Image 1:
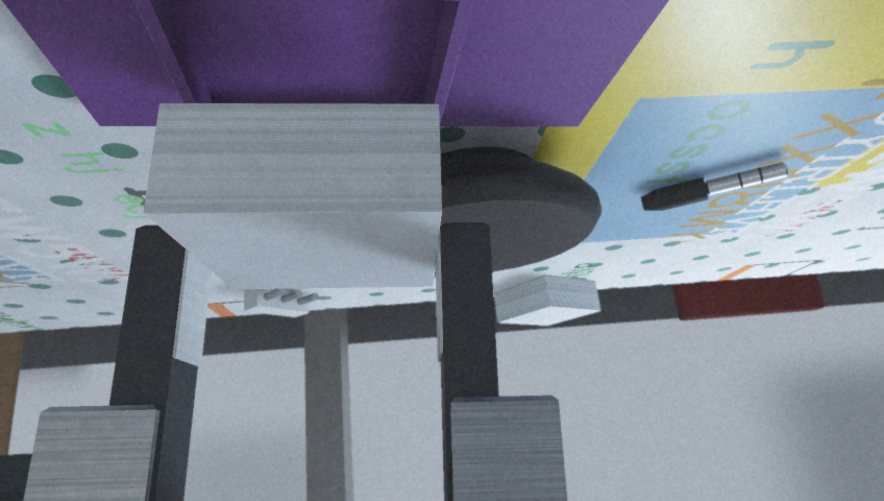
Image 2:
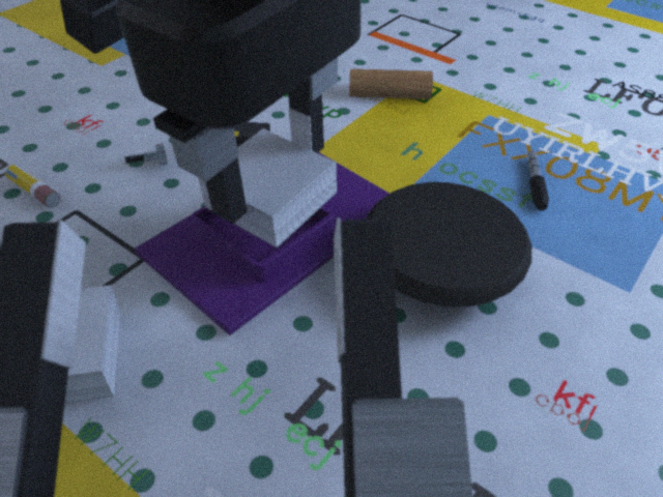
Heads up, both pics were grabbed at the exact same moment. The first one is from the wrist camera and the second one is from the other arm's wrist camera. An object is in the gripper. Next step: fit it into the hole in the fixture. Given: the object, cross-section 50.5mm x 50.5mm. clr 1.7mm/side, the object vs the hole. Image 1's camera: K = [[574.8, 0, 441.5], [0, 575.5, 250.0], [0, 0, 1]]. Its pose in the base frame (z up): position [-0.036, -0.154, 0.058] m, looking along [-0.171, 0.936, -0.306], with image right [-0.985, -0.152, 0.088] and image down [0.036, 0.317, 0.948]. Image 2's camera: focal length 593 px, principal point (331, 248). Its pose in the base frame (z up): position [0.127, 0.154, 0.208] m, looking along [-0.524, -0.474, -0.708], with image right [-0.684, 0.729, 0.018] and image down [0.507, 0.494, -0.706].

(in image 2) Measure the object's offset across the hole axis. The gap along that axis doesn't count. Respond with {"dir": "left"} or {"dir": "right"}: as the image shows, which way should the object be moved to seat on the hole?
{"dir": "left"}
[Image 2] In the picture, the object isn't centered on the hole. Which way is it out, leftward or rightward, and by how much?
Rightward, 5.5 mm
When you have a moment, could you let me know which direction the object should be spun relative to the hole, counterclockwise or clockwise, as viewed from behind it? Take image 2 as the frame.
Clockwise
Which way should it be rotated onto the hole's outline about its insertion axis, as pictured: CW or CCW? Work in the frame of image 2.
CW
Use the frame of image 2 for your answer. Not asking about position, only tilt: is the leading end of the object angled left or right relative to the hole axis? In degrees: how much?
right, 3°
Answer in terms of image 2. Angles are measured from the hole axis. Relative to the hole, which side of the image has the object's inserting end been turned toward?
Right
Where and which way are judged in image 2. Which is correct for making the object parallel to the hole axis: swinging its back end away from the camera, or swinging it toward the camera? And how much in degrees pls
away, 2°
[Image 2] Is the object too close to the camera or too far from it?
Too close
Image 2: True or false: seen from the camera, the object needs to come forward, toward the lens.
False
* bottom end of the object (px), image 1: (322, 166)
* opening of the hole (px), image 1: (317, 85)
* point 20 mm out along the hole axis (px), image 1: (319, 167)
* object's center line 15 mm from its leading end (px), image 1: (319, 228)
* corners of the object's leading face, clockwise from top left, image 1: (159, 102), (438, 103), (431, 208), (240, 210)
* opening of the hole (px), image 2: (262, 214)
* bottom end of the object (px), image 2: (271, 199)
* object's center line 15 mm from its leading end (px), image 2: (268, 178)
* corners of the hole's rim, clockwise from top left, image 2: (195, 215), (265, 173), (329, 214), (259, 263)
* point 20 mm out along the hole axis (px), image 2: (260, 187)
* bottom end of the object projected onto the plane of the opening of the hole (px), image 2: (273, 221)
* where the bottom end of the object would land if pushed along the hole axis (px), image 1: (320, 105)
